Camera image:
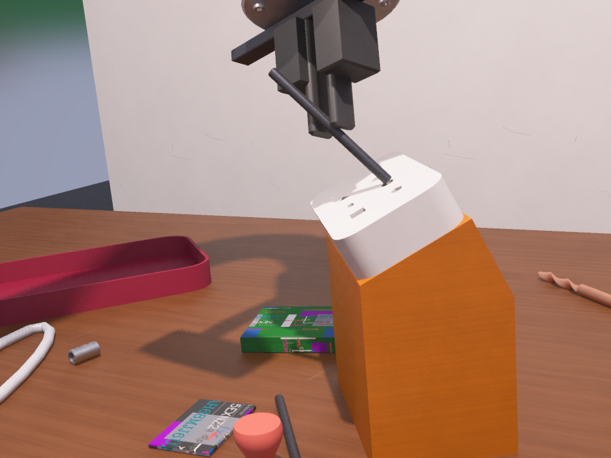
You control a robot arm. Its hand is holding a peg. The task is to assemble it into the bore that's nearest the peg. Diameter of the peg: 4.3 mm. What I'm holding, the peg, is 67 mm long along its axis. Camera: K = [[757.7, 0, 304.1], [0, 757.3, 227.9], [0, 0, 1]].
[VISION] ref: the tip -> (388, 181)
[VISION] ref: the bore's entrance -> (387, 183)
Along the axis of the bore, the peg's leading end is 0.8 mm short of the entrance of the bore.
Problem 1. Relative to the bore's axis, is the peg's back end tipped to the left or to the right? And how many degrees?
left, 17 degrees
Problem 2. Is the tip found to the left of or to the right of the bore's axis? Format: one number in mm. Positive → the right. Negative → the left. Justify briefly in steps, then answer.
Tip at (388, 181), bore at (387, 183)
Gap along the axis ≈ 0.8 mm
Pushed straight in, it lands at (389, 182)
Its miss has a component of 2.1 px to the right
Scale that way ≈ 2.46 px/mm
Offset = 2.1 / 2.46 = 0.9 mm
=> +0.9
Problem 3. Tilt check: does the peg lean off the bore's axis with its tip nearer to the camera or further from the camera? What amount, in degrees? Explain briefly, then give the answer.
If it were straight, the peg would be seen about 76° from end-on
It's seen about 92° from end-on
Its back end leans 92 - 76 = 16° further from the camera, so its tip points nearer to the camera
=> nearer, 16 degrees
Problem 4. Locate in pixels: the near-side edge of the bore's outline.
(388, 184)
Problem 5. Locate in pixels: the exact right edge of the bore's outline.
(393, 179)
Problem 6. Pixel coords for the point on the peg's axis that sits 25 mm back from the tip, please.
(344, 139)
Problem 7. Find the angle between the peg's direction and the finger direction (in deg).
43 degrees
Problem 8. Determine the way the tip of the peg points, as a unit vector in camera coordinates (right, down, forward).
[0.72, 0.69, -0.07]
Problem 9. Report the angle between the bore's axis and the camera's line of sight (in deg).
75 degrees
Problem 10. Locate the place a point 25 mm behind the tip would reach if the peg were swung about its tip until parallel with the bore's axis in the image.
(358, 128)
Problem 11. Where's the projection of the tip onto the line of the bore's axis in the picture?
(386, 181)
